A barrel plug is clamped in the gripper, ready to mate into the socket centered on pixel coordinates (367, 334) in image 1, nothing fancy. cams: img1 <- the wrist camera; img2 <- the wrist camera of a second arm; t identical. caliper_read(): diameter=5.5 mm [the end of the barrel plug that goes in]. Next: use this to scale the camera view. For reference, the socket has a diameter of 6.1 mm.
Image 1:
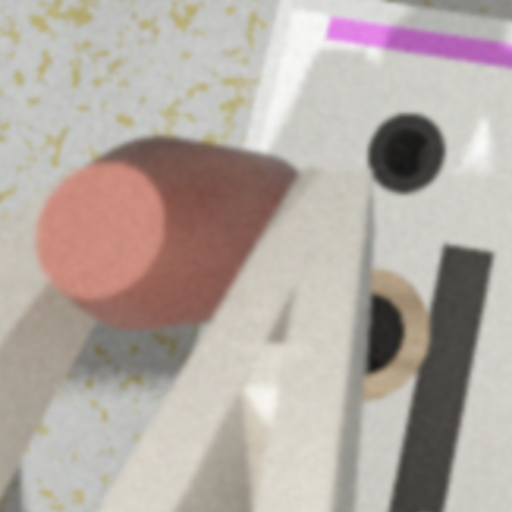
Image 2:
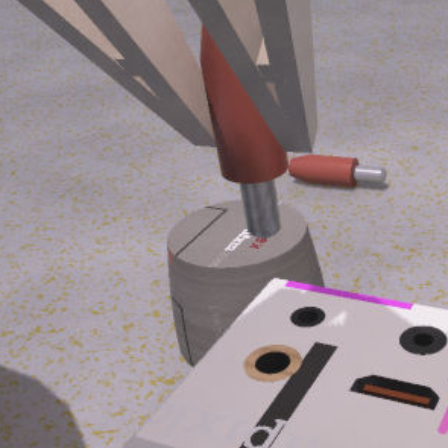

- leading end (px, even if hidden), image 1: (290, 235)
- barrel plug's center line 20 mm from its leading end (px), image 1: (195, 232)
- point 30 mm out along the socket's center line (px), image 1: (256, 355)
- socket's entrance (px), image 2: (272, 362)
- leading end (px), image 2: (265, 232)
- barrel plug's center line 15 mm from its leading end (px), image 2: (251, 143)
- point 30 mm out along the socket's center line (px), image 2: (246, 204)
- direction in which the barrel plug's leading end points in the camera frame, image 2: [0.04, 0.79, 0.61]
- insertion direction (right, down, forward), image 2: [0.04, 0.79, 0.61]
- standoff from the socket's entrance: 21.2 mm
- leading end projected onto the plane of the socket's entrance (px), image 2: (281, 336)
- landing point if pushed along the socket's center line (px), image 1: (362, 236)
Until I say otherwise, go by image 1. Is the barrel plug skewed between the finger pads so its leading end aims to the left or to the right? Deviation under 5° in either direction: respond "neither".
neither
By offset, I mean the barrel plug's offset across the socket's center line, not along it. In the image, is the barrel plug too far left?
Yes
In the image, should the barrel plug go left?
No
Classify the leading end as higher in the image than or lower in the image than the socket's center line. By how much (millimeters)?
7.4 mm higher
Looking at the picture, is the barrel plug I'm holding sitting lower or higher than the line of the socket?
higher
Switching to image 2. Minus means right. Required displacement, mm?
2.1 mm
